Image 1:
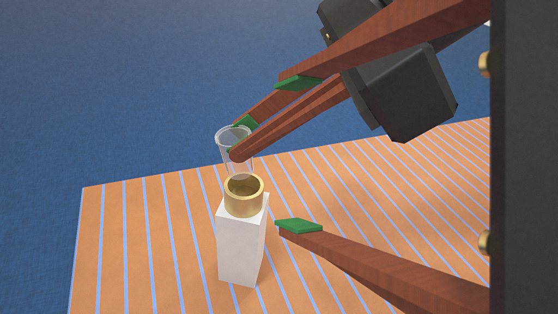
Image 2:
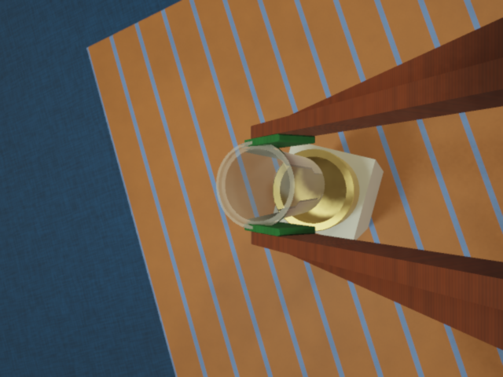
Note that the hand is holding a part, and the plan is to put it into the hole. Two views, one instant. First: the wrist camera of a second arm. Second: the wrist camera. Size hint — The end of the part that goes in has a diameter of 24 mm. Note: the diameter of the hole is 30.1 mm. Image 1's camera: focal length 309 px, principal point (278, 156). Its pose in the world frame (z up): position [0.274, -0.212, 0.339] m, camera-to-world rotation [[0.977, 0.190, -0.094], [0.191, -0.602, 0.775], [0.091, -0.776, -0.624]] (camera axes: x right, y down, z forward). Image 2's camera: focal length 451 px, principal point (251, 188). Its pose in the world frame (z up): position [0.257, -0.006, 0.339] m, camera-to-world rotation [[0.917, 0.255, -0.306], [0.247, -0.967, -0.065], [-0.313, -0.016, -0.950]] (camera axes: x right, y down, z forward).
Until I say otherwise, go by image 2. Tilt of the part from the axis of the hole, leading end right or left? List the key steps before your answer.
Leading end at (297, 185)
30 mm back along its center line: (265, 185)
If it were straight, that would be at (278, 183)
The difference has a component of 13.3 px left
At about 2.71 px/mm, that's 13.3 / 2.71 = 4.9 mm
Its back end leans asin(4.9 / 30) = 9° that way, so its leading end points right
Answer: Right
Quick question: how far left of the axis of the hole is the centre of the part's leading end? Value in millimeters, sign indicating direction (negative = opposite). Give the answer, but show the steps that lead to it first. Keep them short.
Leading end at (297, 185), hole at (312, 190)
Gap along the axis ≈ 15.5 mm
Pushed straight in, it lands at (304, 185)
Its miss has a component of 7.7 px left
Scale that way ≈ 2.21 px/mm
Offset = 7.7 / 2.21 = 3.5 mm
Answer: 3.5
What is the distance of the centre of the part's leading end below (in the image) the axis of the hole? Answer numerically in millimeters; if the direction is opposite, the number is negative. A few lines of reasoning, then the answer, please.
Leading end at (297, 185), hole at (312, 190)
Gap along the axis ≈ 15.5 mm
Pushed straight in, it lands at (304, 185)
Its miss has a component of 4.3 px up in the image
Scale that way ≈ 2.23 px/mm
Offset = 4.3 / 2.23 = 1.9 mm
Answer: -1.9
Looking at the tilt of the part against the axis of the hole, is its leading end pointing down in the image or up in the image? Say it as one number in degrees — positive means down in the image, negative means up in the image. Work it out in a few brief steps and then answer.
Leading end at (297, 185)
30 mm back along its center line: (265, 185)
If it were straight, that would be at (278, 183)
The difference has a component of 1.9 px down in the image
At about 2.81 px/mm, that's 1.9 / 2.81 = 0.7 mm
Its back end leans asin(0.7 / 30) = 1° that way, so its leading end points up in the image
Answer: -1
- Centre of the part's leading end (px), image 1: (240, 170)
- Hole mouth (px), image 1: (244, 184)
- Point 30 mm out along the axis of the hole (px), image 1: (244, 159)
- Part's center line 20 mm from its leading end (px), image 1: (236, 153)
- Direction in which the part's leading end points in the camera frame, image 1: [0.07, 0.76, 0.65]
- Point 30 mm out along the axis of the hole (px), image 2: (297, 189)
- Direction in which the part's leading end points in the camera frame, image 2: [0.46, -0.01, 0.89]
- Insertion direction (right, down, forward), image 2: [0.31, 0.02, 0.95]
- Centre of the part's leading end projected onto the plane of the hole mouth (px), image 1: (240, 183)
